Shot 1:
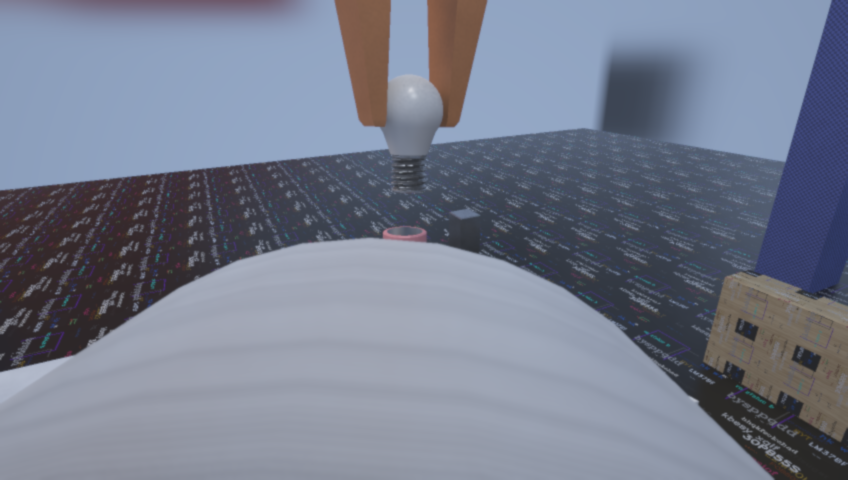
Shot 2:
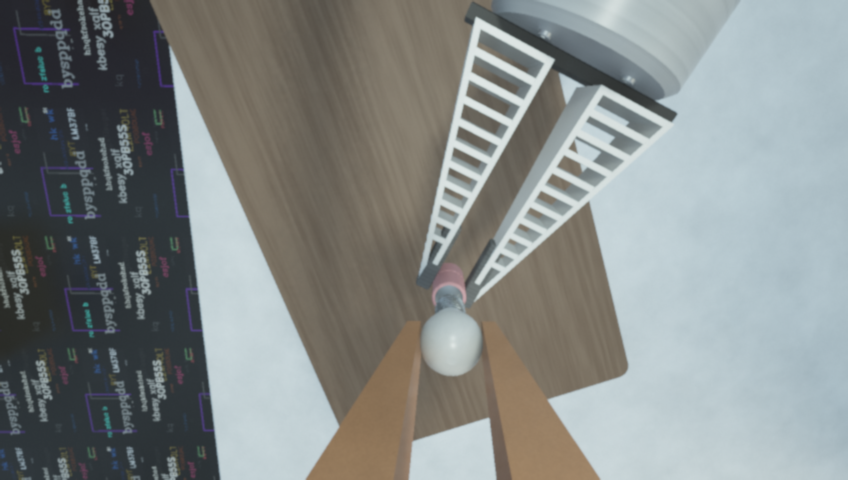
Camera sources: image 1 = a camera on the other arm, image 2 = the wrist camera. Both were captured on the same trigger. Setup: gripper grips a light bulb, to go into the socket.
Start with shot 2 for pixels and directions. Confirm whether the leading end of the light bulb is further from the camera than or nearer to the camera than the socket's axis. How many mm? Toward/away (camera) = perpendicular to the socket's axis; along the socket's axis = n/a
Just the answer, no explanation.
3.6 mm nearer
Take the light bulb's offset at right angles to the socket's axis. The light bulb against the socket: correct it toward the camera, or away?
away
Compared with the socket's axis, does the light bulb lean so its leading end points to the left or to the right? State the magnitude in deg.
0°
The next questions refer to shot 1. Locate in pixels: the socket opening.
(404,231)
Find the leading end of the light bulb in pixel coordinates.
(408,190)
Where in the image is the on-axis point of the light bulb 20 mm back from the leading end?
(409,128)
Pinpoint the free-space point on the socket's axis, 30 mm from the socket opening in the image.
(404,142)
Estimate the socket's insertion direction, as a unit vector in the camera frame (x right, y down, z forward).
[0.00, 0.96, 0.26]
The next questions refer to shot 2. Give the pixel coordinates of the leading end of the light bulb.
(450,306)
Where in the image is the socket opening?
(448,298)
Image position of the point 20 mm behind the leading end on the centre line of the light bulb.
(450,333)
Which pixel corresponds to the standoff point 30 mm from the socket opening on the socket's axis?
(450,335)
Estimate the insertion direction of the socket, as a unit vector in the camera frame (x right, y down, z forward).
[0.04, -0.31, 0.95]
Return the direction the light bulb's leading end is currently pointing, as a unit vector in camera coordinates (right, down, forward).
[0.05, -0.30, 0.95]
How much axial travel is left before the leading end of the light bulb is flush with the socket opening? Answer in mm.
14.6 mm
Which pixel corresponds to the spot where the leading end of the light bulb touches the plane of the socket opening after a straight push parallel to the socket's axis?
(449,290)
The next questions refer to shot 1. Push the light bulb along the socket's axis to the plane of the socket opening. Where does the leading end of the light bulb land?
(408,233)
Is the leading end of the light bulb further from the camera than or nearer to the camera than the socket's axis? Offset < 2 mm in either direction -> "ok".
Nearer
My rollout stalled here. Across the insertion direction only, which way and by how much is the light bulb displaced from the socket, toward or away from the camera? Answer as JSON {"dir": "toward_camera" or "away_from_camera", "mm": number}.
{"dir": "toward_camera", "mm": 3.3}
